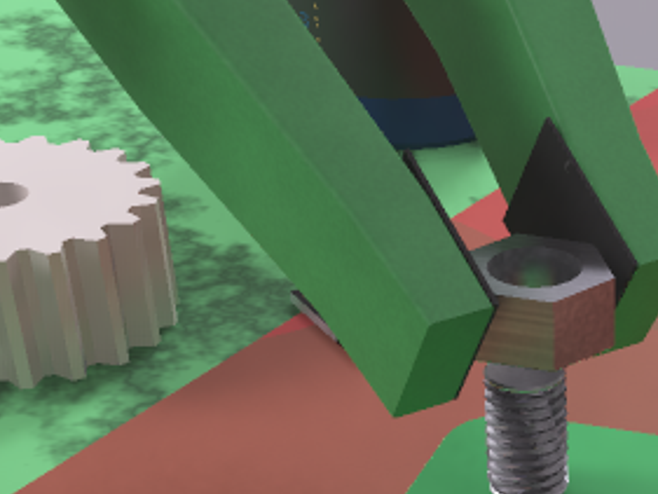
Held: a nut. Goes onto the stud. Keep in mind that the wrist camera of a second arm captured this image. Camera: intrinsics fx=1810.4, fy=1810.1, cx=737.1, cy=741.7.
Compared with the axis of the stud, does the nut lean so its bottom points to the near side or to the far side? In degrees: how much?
0°

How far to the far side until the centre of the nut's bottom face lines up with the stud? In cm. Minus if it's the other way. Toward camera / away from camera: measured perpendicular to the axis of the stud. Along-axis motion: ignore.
0.26

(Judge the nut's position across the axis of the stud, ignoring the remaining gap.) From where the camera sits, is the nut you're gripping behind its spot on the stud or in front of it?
In front

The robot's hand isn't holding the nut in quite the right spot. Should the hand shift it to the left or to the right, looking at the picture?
It should shift it to the left.

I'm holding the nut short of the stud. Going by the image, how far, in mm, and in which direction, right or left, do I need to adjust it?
1.8 mm, left

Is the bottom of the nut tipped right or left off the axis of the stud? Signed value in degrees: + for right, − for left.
0

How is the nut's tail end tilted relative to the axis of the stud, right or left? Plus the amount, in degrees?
0°

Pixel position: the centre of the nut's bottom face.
(536, 336)

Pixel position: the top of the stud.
(524, 369)

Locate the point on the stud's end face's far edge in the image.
(524, 350)

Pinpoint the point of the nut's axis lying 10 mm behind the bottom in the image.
(534, 268)

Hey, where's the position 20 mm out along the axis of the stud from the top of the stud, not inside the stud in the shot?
(520, 233)

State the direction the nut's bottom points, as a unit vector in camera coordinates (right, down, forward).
[-0.05, 0.78, 0.63]

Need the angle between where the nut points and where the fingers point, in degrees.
57°

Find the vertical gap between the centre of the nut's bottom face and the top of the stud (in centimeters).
0.63 cm

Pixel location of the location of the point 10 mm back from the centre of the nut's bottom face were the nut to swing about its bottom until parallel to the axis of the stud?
(534, 268)

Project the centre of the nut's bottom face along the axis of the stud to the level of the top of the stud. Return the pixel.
(537, 377)

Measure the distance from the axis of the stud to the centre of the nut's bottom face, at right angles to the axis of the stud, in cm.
0.31 cm
